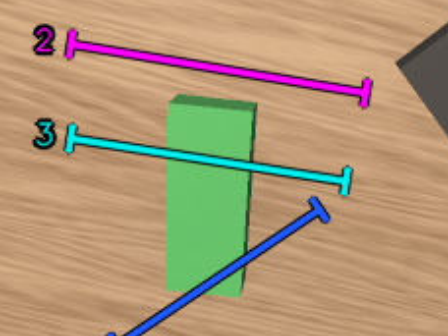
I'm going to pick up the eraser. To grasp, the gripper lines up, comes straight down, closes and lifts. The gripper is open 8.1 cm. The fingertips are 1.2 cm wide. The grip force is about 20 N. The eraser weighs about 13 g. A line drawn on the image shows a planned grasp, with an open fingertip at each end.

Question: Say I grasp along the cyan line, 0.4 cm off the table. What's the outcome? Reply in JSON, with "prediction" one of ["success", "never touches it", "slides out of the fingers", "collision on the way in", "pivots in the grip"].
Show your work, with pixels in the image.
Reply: Open fingertips: [70, 138] and [345, 181]
Way in: clear.
The fingers overlap it by 0.8 cm from their tips.
Width at the pads: 2.3 cm
Once gripped, the pads press on it head-on.
Weight: about 13 g
Center of mass: [210, 198], 1.1 cm horizontally from the middle of where it's gripped
The pads can hold that.
Answer: {"prediction": "success"}
